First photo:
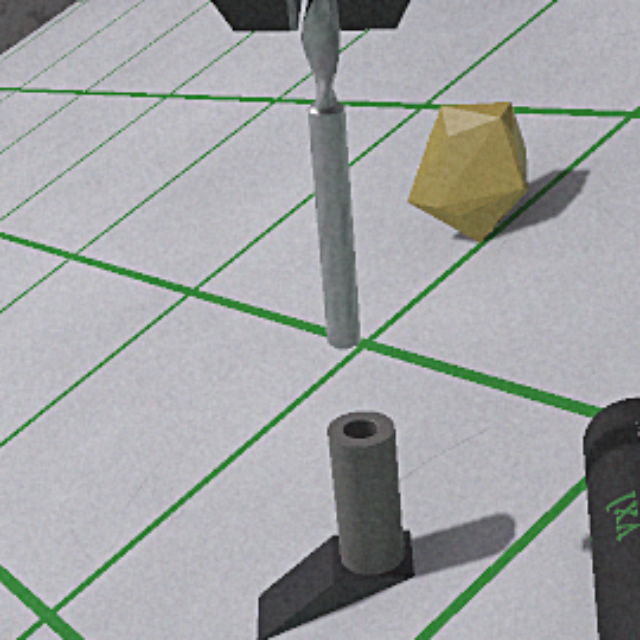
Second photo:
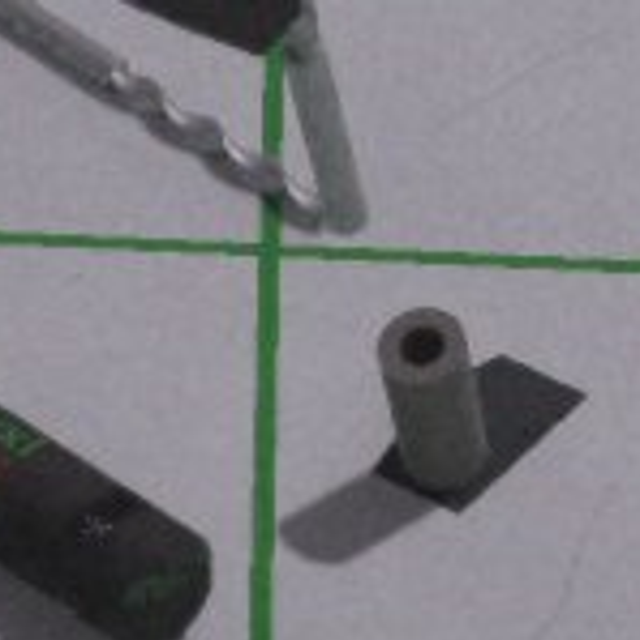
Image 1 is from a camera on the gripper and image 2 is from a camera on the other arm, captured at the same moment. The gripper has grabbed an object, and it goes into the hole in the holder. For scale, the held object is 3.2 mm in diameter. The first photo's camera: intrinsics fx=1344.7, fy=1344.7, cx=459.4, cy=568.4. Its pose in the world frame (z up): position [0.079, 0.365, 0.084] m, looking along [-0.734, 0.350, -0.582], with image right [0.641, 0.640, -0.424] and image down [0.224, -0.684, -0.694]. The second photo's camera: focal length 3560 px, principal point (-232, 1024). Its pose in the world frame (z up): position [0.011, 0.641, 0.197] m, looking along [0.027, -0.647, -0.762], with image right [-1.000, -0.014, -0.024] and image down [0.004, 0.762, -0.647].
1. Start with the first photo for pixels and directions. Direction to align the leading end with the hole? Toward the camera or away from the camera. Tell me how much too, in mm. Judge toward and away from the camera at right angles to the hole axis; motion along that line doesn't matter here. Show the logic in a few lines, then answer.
The first photo: leading end at (344, 343), hole at (361, 428)
The second photo: leading end at (348, 221), hole at (421, 345)
Let g be the gap along the axis, d the offset away from the first photo's camera, and s the offset to the right in the first photo
s ≈ -0.9 mm
In the first photo it looks 8.2 mm out along the axis: 0.85 g + 0.52 d = 8.2
In the second photo it looks 10.5 mm out along the axis: 0.54 g - 0.57 d - 0.62 s = 10.5
Solving: g = 12.9 mm, d = -5.3 mm
Answer: away, 5.3 mm

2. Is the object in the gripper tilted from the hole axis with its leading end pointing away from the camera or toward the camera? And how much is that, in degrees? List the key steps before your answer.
If it were straight, the object would be seen about 62° from end-on
It's seen about 62° from end-on
Its back end leans 62 - 62 = 0°
Answer: 0°

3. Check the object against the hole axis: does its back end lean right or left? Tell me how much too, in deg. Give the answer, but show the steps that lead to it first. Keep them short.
Leading end at (344, 343)
20 mm back along its center line: (328, 135)
If it were straight, that would be at (324, 135)
The difference has a component of 4.0 px right
At about 11.66 px/mm, that's 4.0 / 11.66 = 0.3 mm
Its back end leans asin(0.3 / 20) = 1° that way, so its leading end points left
Answer: right, 1°

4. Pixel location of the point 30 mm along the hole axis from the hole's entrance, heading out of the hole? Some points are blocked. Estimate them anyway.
(335, 145)

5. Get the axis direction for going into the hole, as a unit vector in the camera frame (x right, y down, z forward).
[0.03, 0.79, 0.61]

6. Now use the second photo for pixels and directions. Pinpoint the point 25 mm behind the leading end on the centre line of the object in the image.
(296, 25)

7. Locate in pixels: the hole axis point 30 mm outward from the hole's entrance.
(372, 123)

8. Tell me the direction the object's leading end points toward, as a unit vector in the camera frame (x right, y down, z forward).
[0.29, 0.35, 0.89]

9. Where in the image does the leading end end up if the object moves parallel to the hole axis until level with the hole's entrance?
(370, 312)

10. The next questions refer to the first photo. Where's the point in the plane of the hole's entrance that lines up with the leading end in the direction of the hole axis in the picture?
(355, 457)
